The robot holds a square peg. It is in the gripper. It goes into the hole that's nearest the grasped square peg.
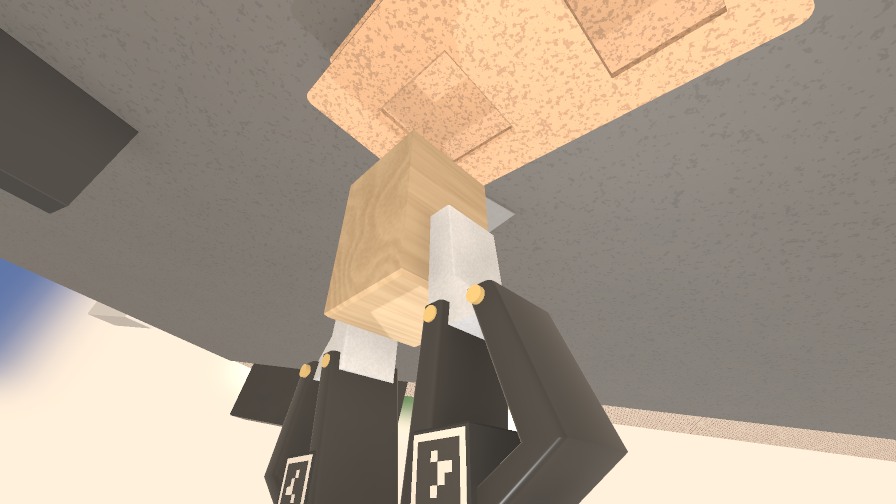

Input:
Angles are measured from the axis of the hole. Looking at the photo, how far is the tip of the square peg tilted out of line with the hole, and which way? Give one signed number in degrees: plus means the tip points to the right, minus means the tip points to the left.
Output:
-9.8°
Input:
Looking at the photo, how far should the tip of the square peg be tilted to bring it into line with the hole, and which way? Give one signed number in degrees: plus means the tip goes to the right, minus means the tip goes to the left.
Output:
9.8°
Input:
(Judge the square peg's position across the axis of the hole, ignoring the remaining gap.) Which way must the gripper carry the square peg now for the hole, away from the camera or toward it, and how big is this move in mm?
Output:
Toward the camera, 10.7 mm.
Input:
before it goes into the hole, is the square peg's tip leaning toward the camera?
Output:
no
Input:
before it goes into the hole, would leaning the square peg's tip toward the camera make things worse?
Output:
no
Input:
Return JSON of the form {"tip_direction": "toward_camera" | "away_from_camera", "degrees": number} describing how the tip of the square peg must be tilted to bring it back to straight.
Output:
{"tip_direction": "toward_camera", "degrees": 5.3}
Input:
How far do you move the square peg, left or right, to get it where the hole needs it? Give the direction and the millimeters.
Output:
3.0 mm right
